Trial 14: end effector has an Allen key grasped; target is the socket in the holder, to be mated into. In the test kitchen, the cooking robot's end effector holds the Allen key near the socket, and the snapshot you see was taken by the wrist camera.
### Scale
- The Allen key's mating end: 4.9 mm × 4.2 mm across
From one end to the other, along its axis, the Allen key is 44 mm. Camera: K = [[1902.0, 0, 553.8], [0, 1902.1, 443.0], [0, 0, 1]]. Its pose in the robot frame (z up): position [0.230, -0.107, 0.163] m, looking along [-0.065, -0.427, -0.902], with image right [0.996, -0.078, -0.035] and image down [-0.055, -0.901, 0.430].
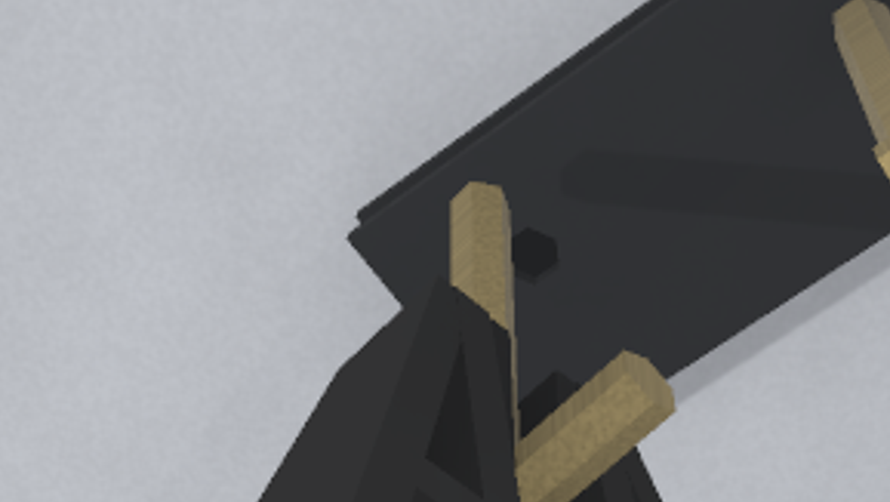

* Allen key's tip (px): [480, 204]
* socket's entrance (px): [531, 256]
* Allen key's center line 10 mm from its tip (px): [481, 267]
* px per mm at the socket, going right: 11.6
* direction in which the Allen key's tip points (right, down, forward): [-0.04, -0.58, 0.81]
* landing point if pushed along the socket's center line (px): [486, 180]
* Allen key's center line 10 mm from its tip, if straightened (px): [471, 246]
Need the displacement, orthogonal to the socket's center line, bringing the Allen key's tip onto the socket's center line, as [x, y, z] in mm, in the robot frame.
[3.2, -7.1, 0.0]
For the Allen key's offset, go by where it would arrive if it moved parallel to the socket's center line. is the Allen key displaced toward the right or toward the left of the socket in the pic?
toward the left
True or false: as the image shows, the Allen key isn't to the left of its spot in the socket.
False
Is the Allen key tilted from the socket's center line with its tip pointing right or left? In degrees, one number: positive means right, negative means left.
-6
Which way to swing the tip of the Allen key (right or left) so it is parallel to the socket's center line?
right
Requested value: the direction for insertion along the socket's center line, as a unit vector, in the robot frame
[0.00, 0.00, -1.00]
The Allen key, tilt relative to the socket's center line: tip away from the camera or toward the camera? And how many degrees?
toward, 9°
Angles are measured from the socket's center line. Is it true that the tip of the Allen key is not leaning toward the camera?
No
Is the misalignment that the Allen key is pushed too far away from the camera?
No
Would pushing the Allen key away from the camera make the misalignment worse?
No
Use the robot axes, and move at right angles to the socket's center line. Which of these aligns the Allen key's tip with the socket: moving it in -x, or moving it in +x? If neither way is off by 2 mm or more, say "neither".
+x
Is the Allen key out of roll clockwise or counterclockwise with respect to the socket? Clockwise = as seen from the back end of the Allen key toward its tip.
counterclockwise
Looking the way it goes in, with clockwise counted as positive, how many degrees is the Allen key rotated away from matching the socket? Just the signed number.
-10
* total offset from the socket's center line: 7.8 mm
